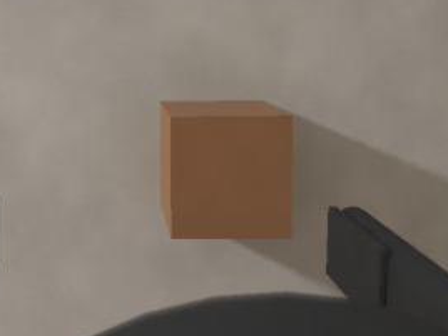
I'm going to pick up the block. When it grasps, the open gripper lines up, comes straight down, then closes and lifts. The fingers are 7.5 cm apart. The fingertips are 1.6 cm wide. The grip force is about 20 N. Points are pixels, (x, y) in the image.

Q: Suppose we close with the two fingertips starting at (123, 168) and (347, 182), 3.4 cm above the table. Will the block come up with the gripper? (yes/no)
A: yes
